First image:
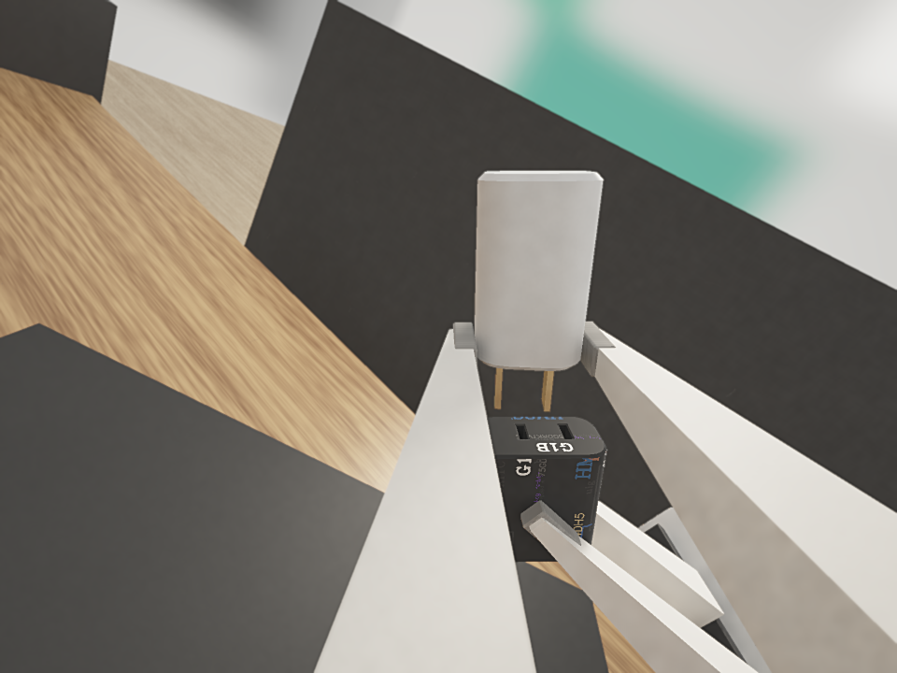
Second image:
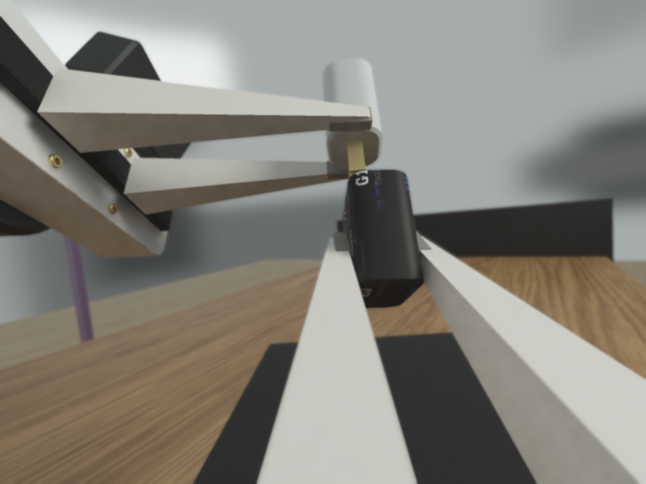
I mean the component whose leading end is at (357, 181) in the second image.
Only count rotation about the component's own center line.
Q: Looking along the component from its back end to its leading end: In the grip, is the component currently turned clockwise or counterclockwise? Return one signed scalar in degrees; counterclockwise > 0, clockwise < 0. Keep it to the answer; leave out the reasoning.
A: -7
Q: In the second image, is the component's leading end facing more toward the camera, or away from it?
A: Toward
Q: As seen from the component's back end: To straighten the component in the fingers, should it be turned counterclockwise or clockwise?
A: Counterclockwise
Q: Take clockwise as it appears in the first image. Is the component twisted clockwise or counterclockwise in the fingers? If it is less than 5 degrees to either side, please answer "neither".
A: Clockwise
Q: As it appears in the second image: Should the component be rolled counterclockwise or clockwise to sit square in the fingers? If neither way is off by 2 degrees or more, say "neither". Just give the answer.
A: Clockwise
